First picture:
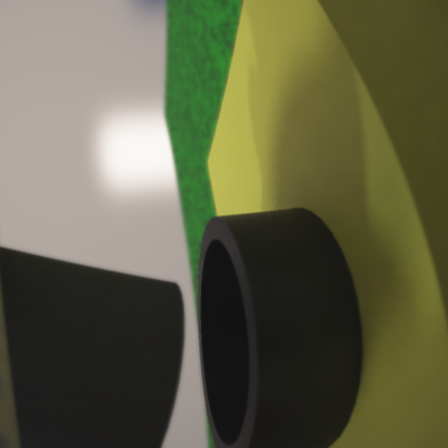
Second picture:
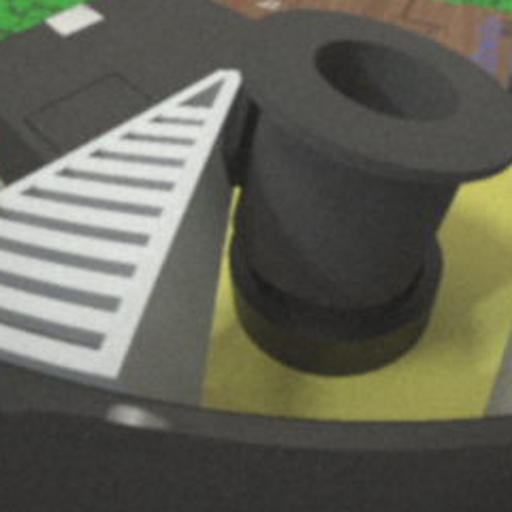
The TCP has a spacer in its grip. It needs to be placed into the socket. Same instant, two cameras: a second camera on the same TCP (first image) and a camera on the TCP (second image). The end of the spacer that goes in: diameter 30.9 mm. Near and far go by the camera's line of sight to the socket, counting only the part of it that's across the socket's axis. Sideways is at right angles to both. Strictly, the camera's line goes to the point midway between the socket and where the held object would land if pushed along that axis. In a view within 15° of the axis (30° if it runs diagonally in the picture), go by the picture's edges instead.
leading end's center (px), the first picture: [151, 383]
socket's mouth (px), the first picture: [219, 342]
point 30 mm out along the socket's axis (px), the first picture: [21, 353]
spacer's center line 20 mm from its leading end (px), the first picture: [16, 356]
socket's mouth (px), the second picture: [336, 252]
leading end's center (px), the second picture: [326, 235]
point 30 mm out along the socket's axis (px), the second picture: [345, 130]
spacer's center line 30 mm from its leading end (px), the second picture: [385, 84]
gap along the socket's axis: 10.7 mm
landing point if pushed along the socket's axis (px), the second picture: [324, 273]
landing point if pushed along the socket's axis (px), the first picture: [223, 376]
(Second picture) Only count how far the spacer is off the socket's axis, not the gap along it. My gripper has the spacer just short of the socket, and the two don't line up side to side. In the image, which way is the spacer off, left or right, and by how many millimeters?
Left, 1.8 mm
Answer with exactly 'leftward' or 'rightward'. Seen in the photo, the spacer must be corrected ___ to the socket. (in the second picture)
rightward
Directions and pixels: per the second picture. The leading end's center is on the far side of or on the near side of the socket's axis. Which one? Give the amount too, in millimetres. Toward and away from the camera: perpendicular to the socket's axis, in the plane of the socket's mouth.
near side, 4.9 mm
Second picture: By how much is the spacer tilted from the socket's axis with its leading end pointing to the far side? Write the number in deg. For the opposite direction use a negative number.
-8
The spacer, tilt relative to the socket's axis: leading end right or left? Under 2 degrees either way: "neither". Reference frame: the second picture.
left
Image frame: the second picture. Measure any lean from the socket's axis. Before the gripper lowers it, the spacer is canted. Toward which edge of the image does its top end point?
Right
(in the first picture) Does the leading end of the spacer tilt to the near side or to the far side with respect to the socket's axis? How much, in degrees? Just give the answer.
far side, 8 degrees
